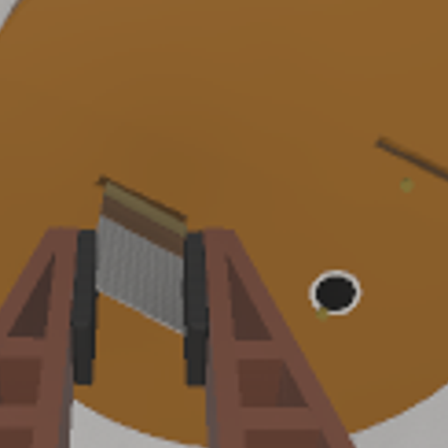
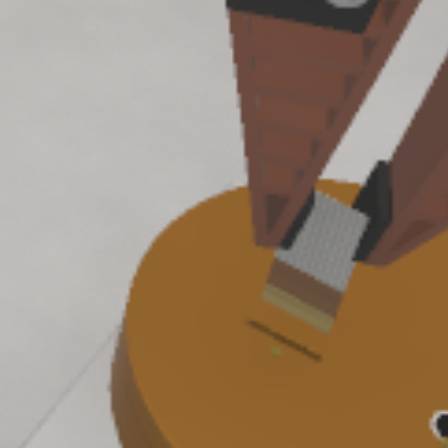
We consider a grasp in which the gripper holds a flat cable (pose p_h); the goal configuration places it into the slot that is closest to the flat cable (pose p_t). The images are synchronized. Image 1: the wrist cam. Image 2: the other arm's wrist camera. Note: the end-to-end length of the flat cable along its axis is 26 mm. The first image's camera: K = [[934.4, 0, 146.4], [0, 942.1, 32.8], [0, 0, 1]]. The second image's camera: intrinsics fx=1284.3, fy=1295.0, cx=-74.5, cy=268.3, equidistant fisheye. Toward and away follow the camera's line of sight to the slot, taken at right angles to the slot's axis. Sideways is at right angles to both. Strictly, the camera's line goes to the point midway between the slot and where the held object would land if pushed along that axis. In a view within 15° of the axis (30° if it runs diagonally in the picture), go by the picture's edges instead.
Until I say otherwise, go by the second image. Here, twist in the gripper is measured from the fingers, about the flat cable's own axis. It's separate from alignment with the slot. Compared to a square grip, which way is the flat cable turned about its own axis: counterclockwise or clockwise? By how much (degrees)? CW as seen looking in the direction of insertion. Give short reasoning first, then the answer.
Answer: Across its leading end, its midline runs from (262, 297) to (328, 333)
Square in the fingers, that would run from (258, 310) to (331, 320)
So it's rolled about 29° clockwise
=> clockwise, 29 deg
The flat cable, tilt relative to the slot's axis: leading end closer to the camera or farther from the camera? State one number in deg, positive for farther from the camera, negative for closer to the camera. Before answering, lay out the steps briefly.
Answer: Leading end at (295, 315)
20 mm back along its center line: (324, 230)
If it were straight, that would be at (327, 231)
The difference has a component of 0.3 px farther from the camera
At about 4.04 px/mm, that's 0.3 / 4.04 = 0.1 mm
Its back end leans asin(0.1 / 20) = 0° that way
=> 0
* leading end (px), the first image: (146, 205)
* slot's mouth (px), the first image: (142, 201)
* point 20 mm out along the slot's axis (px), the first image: (139, 274)
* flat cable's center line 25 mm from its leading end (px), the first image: (138, 302)
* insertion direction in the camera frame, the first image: [0.01, -0.29, 0.96]
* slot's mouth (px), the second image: (284, 338)
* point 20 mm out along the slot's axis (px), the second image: (316, 257)
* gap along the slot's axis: 4.4 mm
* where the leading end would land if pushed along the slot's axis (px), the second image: (288, 332)
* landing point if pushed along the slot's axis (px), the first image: (147, 191)
